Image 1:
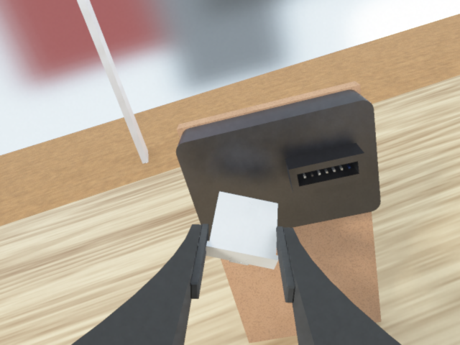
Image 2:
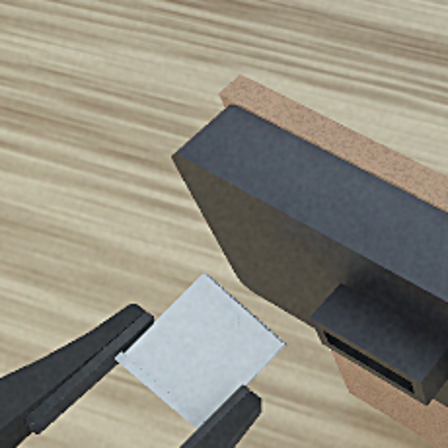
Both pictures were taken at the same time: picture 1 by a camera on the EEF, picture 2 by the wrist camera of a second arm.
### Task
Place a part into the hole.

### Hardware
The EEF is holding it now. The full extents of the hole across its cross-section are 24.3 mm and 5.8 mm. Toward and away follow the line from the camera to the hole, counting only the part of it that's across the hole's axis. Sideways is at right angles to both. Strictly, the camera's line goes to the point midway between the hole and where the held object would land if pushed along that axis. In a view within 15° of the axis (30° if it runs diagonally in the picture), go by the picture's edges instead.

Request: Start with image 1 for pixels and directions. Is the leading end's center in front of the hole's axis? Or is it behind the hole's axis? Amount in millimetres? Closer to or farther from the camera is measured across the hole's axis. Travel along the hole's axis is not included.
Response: Behind, 1 mm
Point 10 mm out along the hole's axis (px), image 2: [339, 396]
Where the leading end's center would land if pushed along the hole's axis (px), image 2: [255, 299]
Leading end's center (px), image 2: [246, 309]
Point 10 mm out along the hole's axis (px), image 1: [334, 186]
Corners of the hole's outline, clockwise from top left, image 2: [322, 329], [411, 382], [415, 394], [328, 343]

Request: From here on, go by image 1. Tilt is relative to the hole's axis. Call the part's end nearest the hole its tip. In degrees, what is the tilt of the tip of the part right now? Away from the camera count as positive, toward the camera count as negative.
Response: -14°
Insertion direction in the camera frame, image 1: [0.01, -0.45, 0.89]

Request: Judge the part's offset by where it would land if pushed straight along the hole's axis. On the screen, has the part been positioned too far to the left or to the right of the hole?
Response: It has been positioned too far to the left.
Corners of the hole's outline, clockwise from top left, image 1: [296, 174], [357, 161], [359, 173], [299, 186]
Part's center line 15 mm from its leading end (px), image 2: [200, 357]
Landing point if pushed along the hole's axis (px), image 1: [247, 197]

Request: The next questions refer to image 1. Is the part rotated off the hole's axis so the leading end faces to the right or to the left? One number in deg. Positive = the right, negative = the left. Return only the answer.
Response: 11

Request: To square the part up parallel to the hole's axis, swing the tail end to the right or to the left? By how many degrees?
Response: Right, 11°
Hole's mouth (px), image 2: [368, 362]

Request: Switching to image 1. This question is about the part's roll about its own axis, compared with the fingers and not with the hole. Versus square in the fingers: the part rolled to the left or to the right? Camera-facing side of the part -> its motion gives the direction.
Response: Right
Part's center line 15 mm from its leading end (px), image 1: [243, 230]

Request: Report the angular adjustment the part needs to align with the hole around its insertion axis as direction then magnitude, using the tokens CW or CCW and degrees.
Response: CCW 25

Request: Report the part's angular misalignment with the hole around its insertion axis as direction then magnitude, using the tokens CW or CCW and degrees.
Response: CW 25
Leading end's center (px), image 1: [247, 201]
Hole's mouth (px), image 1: [327, 174]

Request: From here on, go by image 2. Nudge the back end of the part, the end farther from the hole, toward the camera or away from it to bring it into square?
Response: Toward the camera

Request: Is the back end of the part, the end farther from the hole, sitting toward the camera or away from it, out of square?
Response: Away from it

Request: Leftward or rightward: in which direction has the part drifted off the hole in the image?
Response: Leftward

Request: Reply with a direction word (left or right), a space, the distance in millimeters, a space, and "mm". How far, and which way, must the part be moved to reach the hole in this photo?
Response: right 28 mm
